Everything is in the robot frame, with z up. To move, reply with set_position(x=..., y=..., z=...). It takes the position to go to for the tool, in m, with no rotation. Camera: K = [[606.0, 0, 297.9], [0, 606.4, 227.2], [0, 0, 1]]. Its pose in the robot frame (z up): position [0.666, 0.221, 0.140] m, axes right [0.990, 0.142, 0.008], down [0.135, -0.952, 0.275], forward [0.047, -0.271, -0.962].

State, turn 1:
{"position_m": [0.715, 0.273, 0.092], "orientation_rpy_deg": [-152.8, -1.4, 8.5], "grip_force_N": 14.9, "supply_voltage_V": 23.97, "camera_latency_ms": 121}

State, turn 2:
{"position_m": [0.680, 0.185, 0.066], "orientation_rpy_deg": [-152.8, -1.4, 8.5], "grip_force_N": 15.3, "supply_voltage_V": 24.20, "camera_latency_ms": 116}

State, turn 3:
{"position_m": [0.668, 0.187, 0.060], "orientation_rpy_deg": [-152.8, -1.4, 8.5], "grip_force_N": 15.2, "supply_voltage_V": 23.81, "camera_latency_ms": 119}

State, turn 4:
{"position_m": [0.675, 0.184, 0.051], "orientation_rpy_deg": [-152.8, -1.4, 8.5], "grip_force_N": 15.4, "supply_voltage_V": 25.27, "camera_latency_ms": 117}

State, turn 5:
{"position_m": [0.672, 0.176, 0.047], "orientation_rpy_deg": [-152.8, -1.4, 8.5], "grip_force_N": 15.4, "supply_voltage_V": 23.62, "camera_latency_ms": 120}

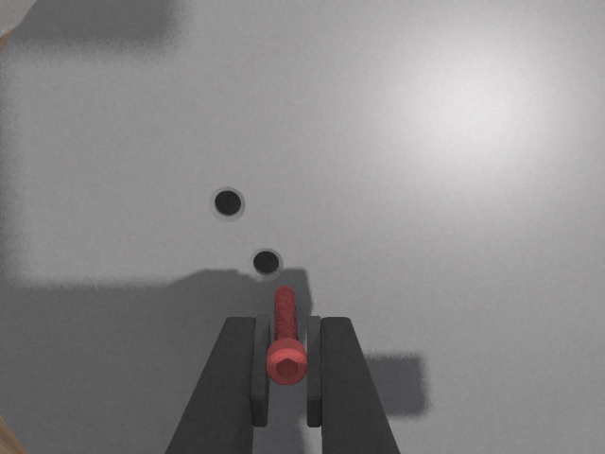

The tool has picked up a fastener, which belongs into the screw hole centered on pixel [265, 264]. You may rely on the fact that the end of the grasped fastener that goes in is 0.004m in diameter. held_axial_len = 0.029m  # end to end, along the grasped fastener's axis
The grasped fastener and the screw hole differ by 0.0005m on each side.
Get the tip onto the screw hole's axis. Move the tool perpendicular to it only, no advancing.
set_position(x=0.668, y=0.181, z=0.047)

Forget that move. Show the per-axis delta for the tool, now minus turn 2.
[-0.008, -0.009, -0.019]
